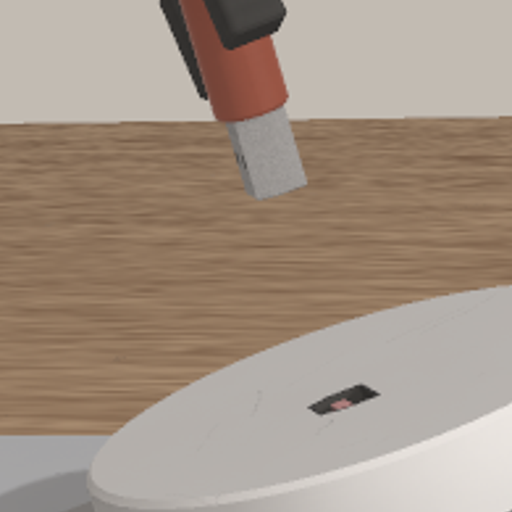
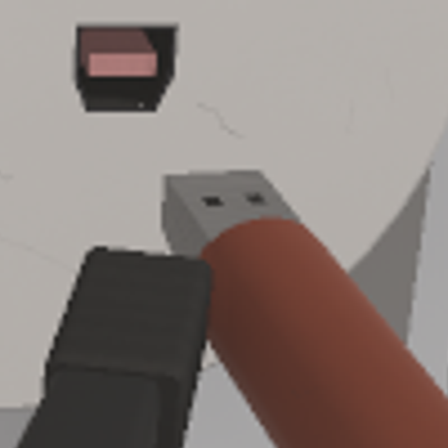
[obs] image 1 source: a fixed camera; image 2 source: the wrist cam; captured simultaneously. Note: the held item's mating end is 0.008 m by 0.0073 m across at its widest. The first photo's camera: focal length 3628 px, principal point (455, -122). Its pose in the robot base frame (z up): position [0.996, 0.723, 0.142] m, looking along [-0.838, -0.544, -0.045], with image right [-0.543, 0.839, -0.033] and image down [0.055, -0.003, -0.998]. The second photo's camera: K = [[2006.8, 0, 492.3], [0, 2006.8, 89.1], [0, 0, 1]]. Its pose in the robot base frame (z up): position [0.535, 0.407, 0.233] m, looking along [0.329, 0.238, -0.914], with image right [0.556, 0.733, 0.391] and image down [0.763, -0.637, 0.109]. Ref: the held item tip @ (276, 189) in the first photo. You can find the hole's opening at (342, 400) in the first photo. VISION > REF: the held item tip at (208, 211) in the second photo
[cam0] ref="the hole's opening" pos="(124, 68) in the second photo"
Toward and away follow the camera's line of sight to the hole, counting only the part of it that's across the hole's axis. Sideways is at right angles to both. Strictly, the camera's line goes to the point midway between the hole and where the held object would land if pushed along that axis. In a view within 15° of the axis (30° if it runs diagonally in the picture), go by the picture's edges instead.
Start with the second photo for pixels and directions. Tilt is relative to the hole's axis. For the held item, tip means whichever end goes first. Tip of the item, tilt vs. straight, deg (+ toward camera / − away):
1.8°
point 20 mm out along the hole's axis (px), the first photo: (301, 268)
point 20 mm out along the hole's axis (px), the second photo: (174, 152)
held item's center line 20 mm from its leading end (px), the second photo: (291, 327)
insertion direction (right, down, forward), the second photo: [-0.37, -0.37, 0.85]
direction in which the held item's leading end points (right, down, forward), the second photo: [-0.42, -0.37, 0.83]
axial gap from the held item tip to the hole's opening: 32 mm
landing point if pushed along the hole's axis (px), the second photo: (124, 69)
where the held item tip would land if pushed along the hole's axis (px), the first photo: (341, 400)
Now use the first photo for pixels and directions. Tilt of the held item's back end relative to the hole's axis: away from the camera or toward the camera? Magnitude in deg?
toward, 3.3°
